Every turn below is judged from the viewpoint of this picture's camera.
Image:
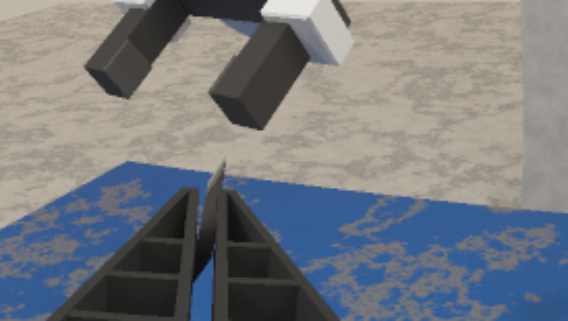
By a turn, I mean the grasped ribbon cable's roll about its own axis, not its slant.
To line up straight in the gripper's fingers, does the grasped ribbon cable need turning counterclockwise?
Yes
